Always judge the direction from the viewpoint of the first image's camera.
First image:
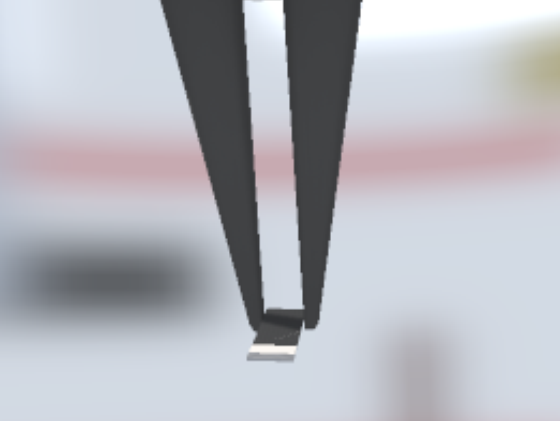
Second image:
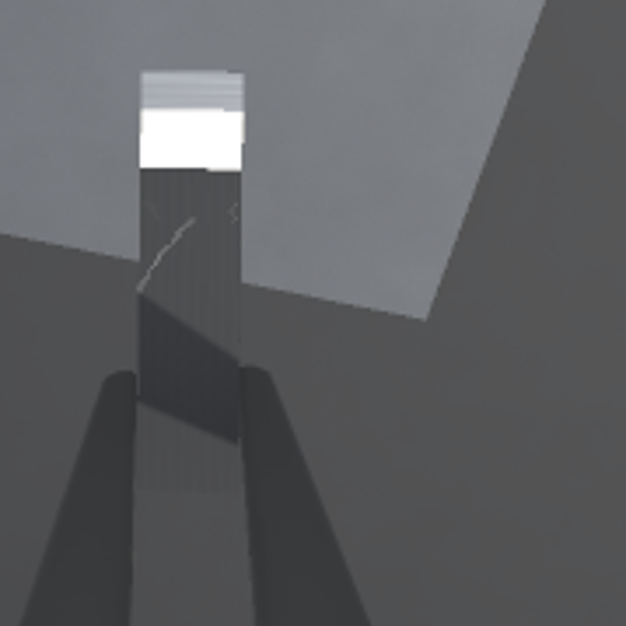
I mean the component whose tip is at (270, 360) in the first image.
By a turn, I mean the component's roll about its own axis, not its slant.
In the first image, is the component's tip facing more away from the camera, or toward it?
Toward
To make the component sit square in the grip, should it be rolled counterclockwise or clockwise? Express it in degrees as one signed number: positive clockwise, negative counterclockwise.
-5
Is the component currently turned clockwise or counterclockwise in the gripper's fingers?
Clockwise
